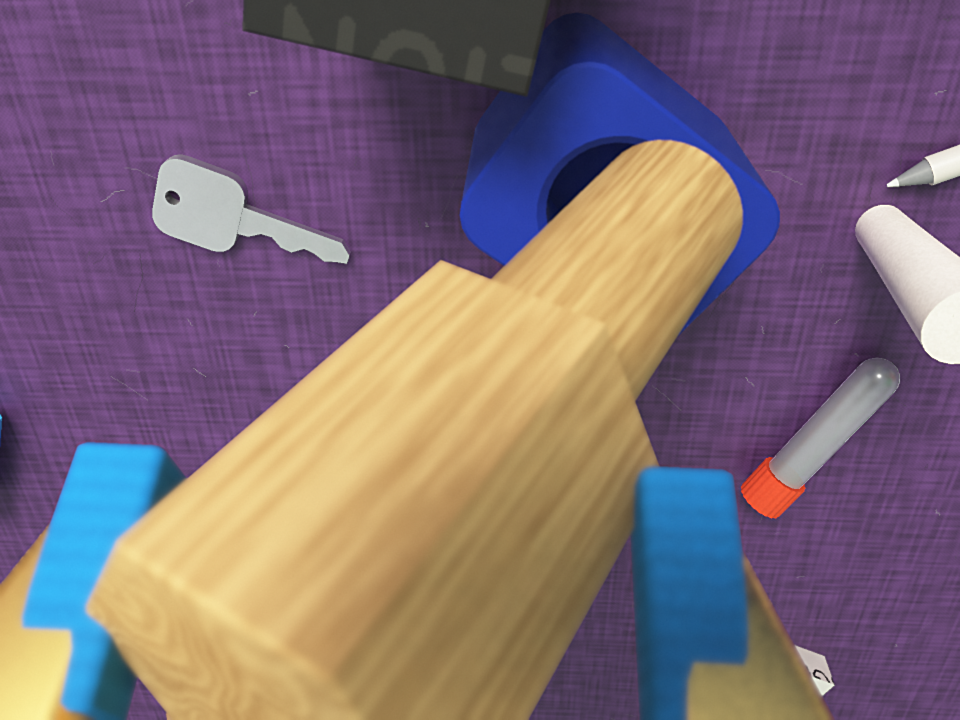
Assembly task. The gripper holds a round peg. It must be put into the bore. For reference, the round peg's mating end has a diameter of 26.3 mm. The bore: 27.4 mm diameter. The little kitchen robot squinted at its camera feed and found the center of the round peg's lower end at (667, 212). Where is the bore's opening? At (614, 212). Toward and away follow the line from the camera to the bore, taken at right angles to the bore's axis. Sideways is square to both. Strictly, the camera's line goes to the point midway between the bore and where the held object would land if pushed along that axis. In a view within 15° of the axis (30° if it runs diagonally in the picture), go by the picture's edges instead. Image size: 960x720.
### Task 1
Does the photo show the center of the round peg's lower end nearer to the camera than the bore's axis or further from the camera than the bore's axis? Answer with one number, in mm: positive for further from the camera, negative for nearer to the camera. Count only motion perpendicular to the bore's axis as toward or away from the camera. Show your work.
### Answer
Tip at (667, 212), bore at (614, 212)
Gap along the axis ≈ 17.3 mm
Pushed straight in, it lands at (654, 177)
Its miss has a component of 21.3 px nearer to the camera
Scale that way ≈ 4.72 px/mm
Offset = 21.3 / 4.72 = 4.5 mm
Final answer: -4.5

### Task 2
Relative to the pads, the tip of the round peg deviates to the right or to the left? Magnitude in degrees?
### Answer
Right, 27 degrees

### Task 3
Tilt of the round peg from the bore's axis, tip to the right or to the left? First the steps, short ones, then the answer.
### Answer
Tip at (667, 212)
50 mm back along its center line: (538, 368)
If it were straight, that would be at (724, 368)
The difference has a component of 180.4 px to the left
At about 7.78 px/mm, that's 180.4 / 7.78 = 23.2 mm
Its rear end leans asin(23.2 / 50) = 28° that way, so its tip points to the right
Final answer: Right

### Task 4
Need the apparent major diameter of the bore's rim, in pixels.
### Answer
139 px

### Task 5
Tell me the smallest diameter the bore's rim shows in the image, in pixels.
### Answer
126 px

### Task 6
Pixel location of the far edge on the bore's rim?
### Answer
(632, 270)

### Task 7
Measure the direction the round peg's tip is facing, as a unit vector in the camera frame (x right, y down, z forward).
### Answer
[0.51, -0.55, 0.67]

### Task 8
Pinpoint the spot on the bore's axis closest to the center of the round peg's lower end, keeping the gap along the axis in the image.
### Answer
(623, 250)
